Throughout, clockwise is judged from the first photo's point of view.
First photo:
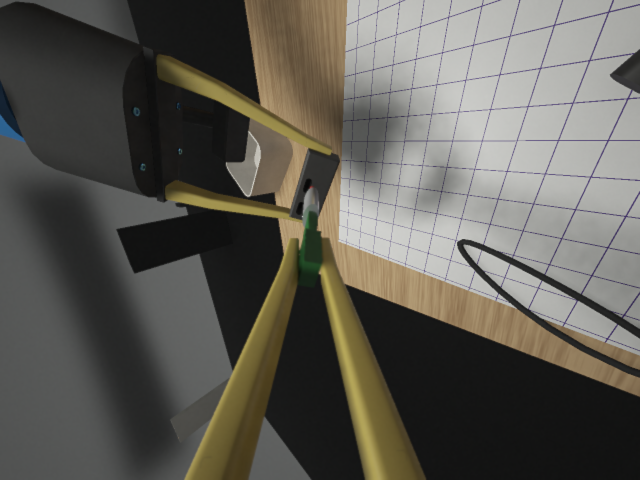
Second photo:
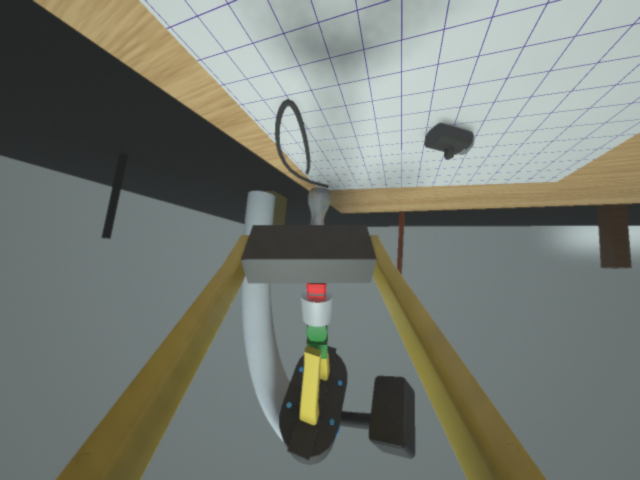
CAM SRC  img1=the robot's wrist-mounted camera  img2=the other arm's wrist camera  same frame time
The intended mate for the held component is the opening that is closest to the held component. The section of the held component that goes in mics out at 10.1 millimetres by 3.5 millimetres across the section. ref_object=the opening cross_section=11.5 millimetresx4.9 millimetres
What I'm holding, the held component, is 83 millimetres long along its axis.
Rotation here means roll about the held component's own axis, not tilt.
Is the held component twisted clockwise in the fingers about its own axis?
Yes
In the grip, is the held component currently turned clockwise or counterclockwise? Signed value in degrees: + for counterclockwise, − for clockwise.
-14.1
